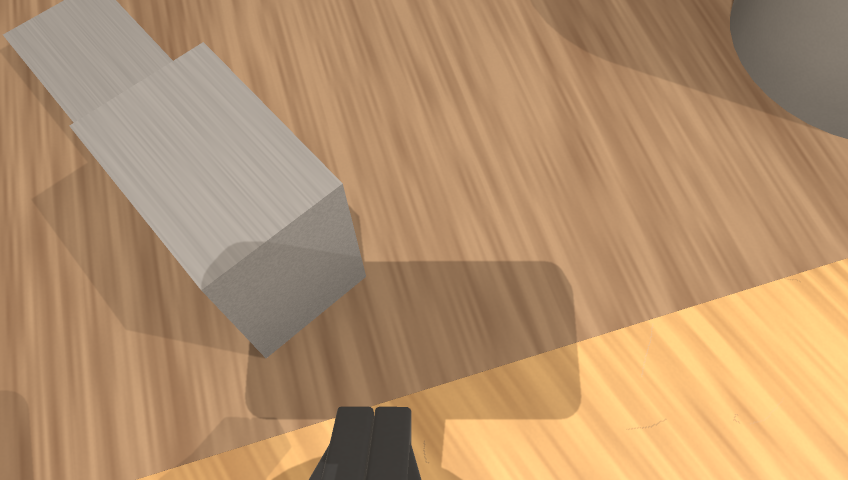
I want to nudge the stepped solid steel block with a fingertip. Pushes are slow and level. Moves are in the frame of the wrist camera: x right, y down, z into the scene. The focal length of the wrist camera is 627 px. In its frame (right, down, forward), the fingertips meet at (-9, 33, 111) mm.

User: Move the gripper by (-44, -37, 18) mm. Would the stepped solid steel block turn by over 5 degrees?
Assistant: Yes.

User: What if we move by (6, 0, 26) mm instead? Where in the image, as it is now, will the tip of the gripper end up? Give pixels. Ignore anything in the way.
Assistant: (411, 391)
